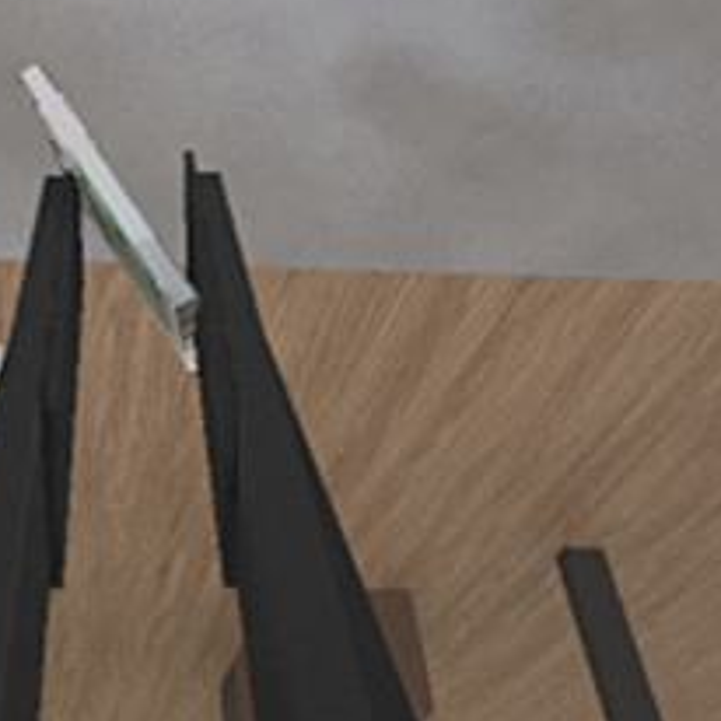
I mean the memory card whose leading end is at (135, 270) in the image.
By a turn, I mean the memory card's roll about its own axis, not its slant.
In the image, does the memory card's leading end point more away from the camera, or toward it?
away
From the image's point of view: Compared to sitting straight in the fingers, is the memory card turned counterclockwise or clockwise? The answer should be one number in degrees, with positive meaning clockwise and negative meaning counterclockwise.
-32
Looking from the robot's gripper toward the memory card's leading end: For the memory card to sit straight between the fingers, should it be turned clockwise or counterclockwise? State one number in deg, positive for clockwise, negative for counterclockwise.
32
